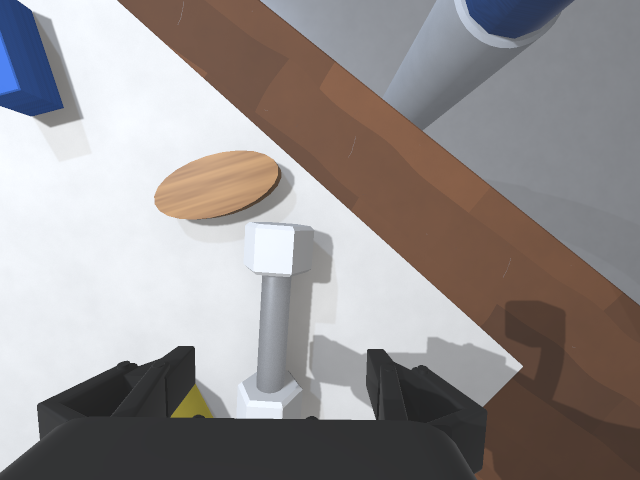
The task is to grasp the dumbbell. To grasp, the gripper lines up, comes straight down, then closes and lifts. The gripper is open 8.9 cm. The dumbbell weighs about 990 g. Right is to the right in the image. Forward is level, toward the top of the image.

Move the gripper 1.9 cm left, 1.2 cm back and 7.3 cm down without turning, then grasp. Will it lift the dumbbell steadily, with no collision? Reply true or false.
false

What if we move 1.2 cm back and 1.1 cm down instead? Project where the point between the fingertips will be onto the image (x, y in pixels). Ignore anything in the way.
[284, 374]

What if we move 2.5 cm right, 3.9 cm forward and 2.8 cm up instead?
[333, 314]

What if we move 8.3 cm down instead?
[294, 309]

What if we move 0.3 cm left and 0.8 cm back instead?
[276, 380]

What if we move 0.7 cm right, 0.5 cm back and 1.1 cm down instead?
[296, 363]

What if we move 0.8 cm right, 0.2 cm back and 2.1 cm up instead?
[292, 397]

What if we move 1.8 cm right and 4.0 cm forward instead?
[315, 290]
